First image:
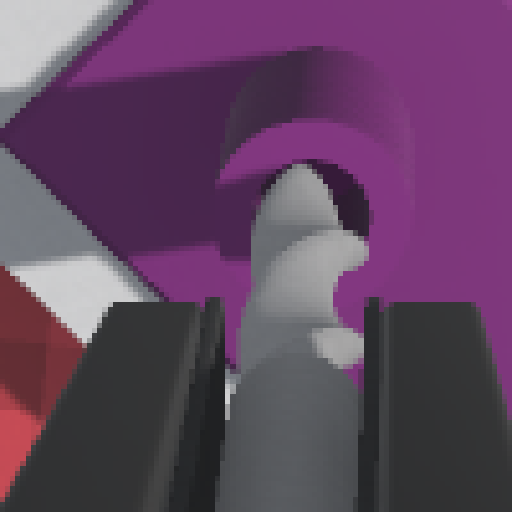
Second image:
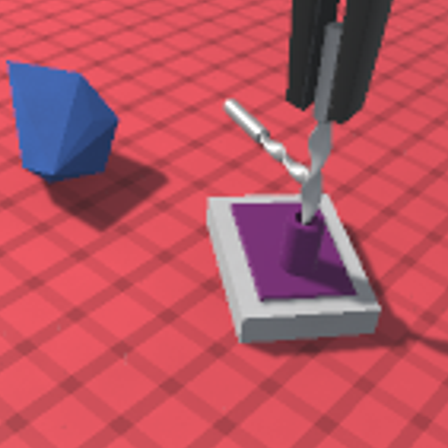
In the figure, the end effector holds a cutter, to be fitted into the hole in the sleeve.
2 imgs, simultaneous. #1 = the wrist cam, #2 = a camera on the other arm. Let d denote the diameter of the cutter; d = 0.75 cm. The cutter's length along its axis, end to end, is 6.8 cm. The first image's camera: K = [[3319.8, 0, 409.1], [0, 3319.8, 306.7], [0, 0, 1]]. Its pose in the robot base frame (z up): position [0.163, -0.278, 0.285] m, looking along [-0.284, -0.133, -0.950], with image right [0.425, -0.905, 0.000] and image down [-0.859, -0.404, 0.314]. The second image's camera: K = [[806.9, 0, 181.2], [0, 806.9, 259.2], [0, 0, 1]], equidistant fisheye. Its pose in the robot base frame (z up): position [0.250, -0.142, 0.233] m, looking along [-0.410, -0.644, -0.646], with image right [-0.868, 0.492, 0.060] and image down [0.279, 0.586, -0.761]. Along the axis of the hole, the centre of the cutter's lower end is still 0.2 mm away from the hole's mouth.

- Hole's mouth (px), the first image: (311, 216)
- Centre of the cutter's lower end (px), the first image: (311, 216)
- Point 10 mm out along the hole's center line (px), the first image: (307, 262)
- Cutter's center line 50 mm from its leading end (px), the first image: (290, 495)
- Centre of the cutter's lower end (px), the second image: (306, 217)
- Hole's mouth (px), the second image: (306, 218)
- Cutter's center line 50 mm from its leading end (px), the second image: (330, 82)
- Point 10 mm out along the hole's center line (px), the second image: (311, 193)
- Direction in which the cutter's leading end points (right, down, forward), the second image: [-0.05, 0.76, 0.65]
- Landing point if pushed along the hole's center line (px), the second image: (306, 218)
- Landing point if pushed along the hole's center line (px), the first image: (311, 216)

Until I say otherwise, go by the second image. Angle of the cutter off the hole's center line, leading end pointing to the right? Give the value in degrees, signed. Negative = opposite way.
0
